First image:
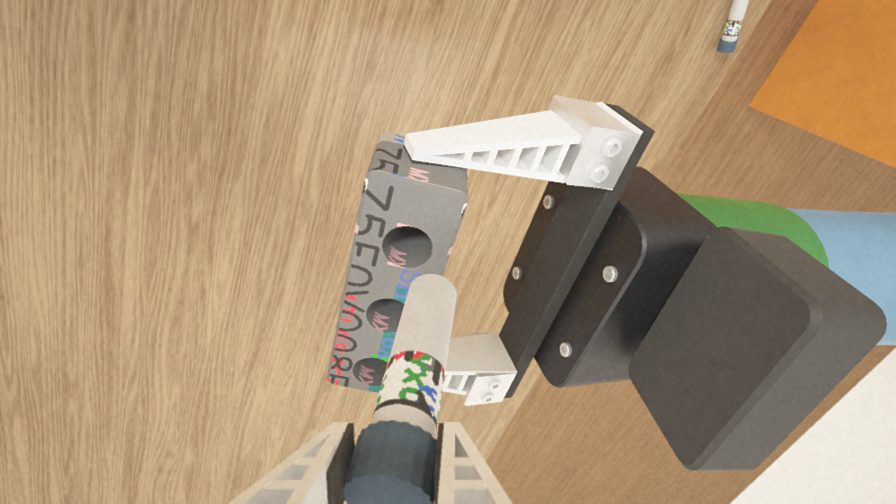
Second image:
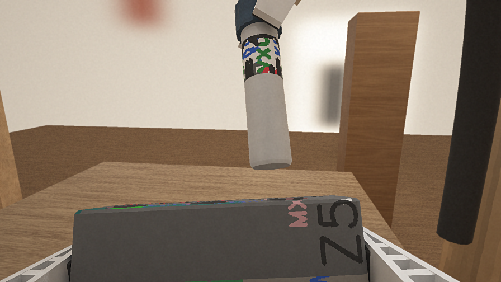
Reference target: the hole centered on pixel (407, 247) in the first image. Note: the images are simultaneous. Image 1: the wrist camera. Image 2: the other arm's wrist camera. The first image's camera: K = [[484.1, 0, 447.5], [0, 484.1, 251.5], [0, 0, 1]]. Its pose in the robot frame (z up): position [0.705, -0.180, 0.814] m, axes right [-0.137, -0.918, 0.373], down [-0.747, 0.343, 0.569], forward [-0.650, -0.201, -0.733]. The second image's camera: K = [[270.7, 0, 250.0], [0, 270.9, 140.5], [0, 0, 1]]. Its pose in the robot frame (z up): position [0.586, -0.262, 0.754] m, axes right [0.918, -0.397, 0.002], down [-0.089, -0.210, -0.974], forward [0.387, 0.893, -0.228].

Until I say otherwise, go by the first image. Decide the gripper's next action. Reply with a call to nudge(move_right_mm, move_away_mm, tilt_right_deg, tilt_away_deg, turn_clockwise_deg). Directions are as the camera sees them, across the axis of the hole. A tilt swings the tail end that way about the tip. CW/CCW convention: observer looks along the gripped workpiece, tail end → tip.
nudge(-7.6, -5.7, 6, -1, 0)
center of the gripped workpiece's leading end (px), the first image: [433, 290]
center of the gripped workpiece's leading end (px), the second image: [271, 166]
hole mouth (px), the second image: [286, 199]
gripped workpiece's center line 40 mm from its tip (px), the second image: [259, 43]
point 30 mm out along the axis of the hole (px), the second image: [279, 104]
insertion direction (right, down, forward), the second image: [0.05, 0.99, -0.17]
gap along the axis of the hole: 9.5 mm
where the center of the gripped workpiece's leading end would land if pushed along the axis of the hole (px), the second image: [273, 201]
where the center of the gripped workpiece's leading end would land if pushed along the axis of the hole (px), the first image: [434, 268]

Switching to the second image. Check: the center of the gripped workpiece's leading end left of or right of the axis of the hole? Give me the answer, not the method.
left

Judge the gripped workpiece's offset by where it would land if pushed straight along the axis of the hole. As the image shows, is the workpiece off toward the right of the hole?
No
